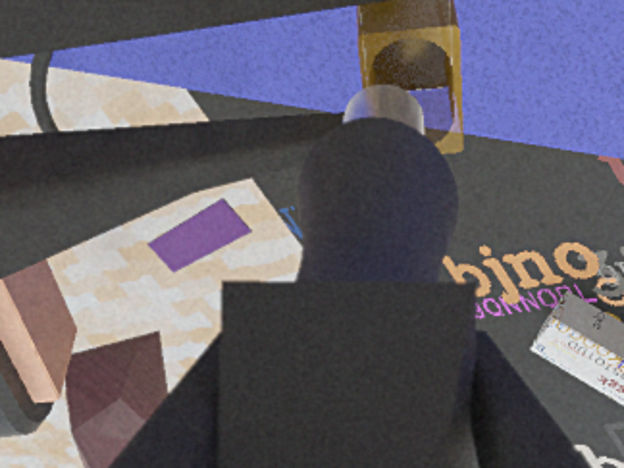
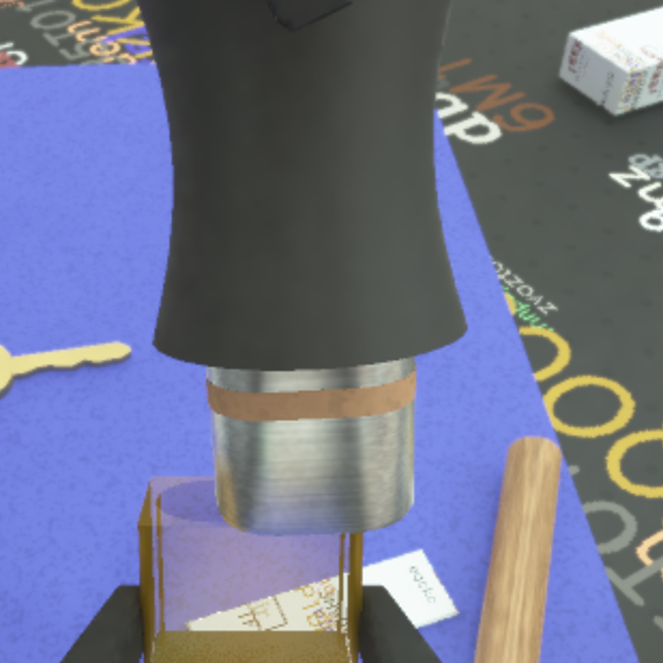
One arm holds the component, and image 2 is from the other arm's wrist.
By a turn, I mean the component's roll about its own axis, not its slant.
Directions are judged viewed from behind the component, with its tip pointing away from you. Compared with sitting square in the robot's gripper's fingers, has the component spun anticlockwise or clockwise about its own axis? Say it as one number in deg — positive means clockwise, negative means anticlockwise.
-5

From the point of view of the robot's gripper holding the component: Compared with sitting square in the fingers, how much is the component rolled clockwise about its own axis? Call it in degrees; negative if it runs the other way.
-5

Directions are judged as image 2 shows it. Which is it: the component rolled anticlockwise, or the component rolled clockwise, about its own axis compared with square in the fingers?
anticlockwise
